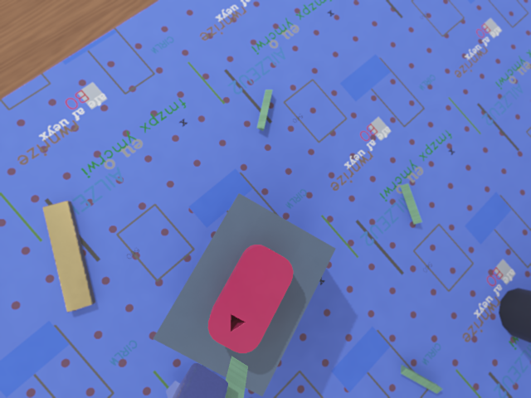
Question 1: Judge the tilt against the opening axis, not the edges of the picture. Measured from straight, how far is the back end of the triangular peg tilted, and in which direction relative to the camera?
7°, away from the camera
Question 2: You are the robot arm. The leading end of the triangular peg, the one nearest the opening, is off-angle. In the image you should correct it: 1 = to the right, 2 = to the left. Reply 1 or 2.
2
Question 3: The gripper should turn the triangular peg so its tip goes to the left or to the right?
So the tip goes to the left.
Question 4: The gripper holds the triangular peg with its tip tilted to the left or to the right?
The tip is tilted to the right.
